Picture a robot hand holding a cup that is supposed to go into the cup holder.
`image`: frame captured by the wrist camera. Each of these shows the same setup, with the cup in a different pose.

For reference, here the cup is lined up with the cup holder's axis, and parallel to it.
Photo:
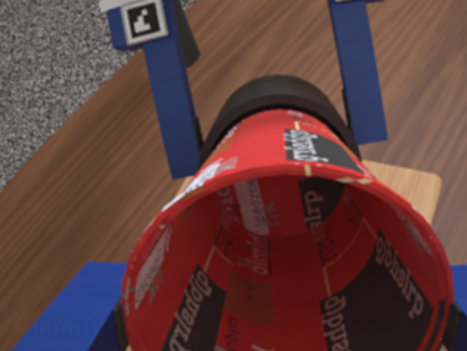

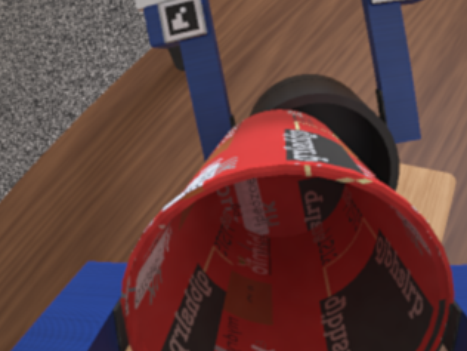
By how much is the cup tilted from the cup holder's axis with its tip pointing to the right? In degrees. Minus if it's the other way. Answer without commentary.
0
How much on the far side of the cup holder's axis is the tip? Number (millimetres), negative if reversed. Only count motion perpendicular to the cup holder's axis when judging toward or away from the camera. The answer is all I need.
-3
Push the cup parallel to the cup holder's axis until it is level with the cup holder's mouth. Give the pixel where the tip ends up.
[280, 174]
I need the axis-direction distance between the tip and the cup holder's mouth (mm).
3

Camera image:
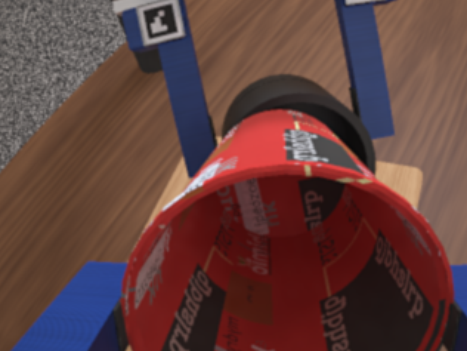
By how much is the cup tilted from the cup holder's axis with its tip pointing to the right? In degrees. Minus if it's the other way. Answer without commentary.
+5
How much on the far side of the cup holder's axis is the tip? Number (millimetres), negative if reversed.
-4
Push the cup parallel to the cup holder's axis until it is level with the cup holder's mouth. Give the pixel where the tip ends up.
[278, 170]
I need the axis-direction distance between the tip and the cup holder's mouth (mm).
8

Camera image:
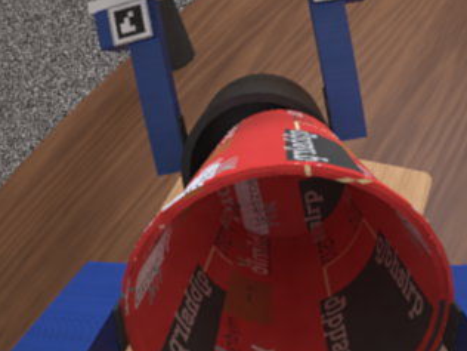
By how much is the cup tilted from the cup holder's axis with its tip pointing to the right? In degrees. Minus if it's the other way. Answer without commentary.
0
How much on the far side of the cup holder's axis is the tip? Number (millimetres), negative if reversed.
0
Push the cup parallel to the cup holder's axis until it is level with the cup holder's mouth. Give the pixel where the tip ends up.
[280, 171]
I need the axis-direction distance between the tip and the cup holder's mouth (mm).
6

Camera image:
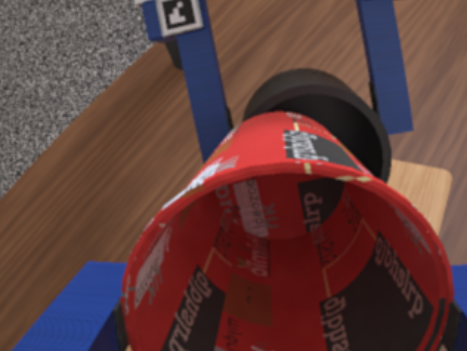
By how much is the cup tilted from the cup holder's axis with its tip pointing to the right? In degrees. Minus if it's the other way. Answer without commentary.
0
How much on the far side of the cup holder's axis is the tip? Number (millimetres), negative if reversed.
+1
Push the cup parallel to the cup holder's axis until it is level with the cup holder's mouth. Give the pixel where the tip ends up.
[279, 172]
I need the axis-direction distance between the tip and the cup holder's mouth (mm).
7

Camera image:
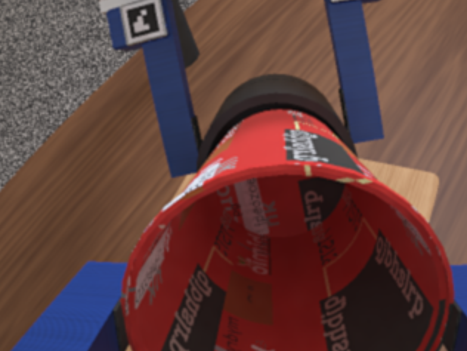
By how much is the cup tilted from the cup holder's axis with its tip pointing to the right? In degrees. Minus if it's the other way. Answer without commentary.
0
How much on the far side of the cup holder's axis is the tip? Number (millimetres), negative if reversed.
0
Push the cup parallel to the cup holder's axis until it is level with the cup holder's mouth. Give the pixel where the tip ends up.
[280, 174]
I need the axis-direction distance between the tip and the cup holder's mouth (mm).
3

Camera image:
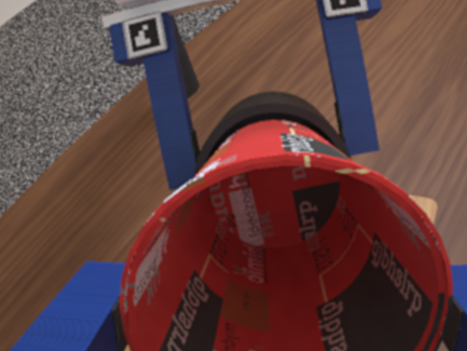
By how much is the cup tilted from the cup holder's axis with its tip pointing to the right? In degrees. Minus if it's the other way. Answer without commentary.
-1
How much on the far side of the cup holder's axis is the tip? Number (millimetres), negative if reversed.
0
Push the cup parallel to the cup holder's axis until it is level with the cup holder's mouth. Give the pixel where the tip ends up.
[274, 184]
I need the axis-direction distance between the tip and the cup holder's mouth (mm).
4

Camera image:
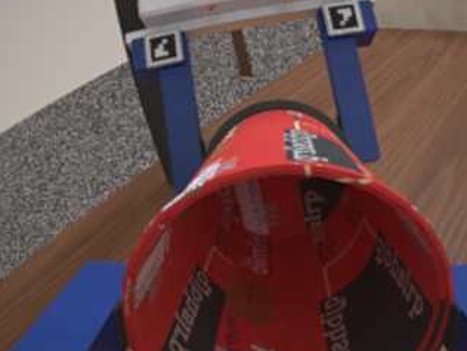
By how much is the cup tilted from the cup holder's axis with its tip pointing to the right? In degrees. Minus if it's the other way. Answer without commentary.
0
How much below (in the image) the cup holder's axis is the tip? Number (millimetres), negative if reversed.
0
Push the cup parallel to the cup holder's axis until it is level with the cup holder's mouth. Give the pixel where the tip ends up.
[279, 177]
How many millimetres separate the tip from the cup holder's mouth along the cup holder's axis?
Unclear when looking along the axis: probably 4 to 23 mm. A side view would settle it.
